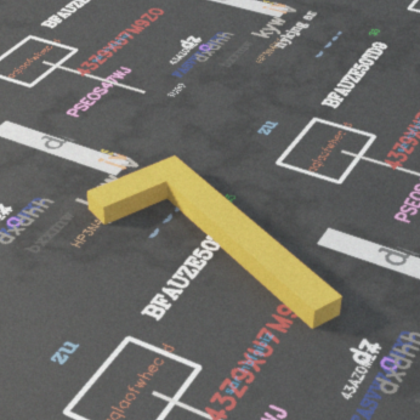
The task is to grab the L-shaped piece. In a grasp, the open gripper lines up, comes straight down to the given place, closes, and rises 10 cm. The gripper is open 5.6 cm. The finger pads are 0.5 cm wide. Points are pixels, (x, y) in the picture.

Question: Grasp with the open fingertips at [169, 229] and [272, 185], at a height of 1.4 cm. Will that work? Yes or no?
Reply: No
